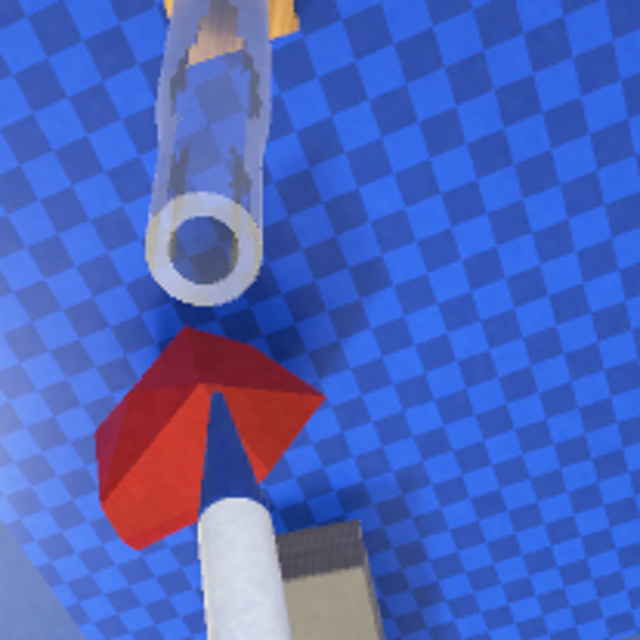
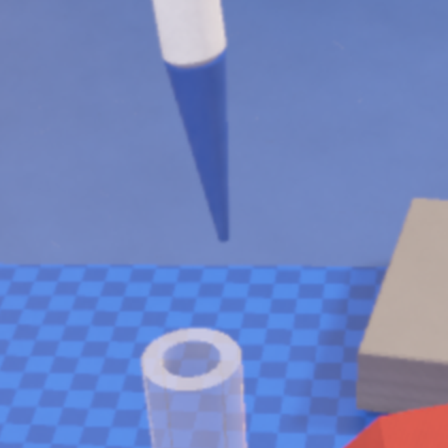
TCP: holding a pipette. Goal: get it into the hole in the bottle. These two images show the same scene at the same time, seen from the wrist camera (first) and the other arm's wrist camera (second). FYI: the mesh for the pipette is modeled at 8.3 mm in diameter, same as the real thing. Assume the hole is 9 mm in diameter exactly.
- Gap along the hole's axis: 11.7 mm
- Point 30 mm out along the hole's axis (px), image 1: (195, 374)
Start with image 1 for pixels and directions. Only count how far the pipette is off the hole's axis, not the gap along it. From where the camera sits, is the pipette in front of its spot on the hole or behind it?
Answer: behind
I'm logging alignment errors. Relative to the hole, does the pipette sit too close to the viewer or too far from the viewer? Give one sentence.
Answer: It sits too far from the viewer.
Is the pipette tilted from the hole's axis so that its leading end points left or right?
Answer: Left
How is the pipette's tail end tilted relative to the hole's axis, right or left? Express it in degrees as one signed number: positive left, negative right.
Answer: -5
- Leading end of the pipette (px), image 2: (224, 239)
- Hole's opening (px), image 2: (191, 358)
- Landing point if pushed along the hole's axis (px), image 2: (228, 305)
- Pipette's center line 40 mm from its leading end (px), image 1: (244, 599)
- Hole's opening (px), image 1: (203, 251)
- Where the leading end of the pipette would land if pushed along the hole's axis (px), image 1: (219, 350)
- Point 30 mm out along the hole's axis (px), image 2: (173, 171)
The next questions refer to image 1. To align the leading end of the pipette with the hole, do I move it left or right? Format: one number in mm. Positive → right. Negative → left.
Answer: -2.7
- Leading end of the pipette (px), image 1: (217, 397)
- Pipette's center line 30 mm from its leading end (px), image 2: (191, 32)
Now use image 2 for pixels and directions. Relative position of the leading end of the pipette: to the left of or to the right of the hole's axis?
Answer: Right
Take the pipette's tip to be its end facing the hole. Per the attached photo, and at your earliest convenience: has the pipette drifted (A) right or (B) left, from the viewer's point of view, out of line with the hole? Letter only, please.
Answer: A
